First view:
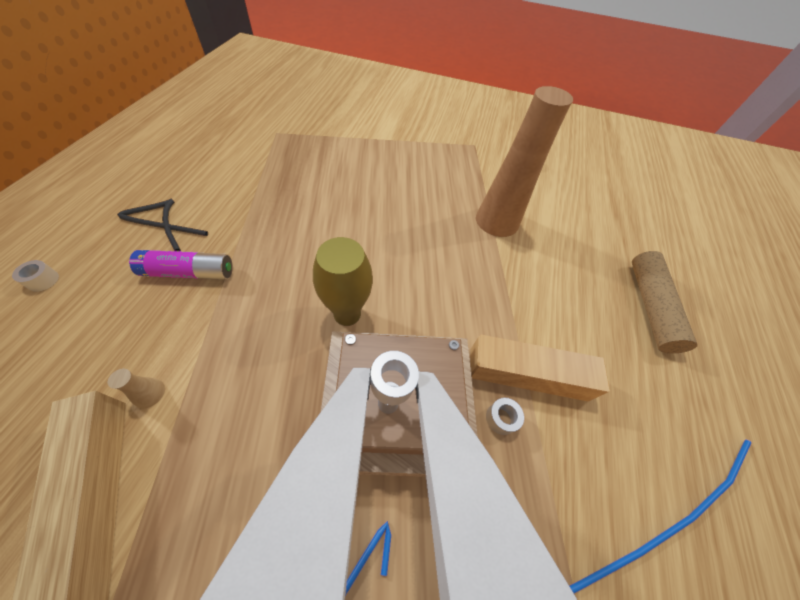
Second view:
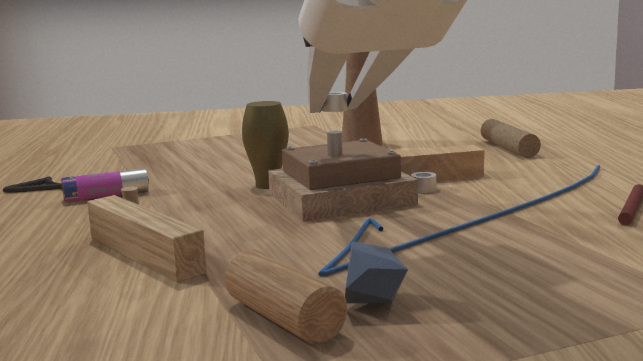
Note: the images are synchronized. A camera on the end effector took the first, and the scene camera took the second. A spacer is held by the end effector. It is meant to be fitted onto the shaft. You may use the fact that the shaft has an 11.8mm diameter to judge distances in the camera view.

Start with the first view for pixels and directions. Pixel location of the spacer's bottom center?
(392, 383)
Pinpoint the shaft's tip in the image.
(390, 393)
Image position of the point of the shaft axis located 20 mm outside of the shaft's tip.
(392, 381)
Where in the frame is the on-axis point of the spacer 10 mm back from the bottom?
(394, 375)
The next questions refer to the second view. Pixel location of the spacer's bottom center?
(333, 110)
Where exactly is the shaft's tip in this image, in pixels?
(334, 131)
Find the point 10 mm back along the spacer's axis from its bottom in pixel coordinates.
(333, 97)
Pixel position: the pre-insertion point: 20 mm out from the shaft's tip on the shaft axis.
(333, 106)
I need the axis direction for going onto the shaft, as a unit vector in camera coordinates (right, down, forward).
[0.04, 0.97, 0.25]
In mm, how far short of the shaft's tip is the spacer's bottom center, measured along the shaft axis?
17.2 mm
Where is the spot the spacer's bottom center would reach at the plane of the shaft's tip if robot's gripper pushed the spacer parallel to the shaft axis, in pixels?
(334, 131)
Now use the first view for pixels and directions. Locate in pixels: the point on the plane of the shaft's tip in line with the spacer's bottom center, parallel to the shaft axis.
(390, 393)
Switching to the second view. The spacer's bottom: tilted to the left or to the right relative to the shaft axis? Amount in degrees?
Left, 1.5°
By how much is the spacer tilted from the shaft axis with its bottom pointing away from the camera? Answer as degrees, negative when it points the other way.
-2.7
